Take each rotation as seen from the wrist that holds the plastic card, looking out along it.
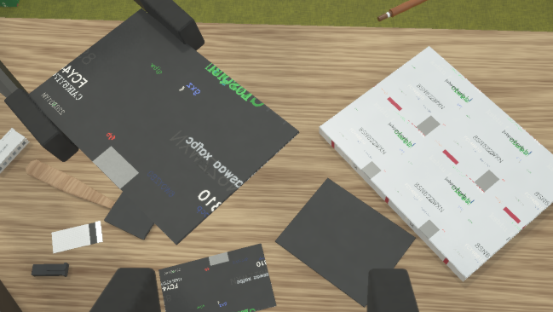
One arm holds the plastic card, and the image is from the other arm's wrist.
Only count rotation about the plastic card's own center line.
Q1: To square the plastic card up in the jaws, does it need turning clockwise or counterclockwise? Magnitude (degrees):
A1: 5° clockwise
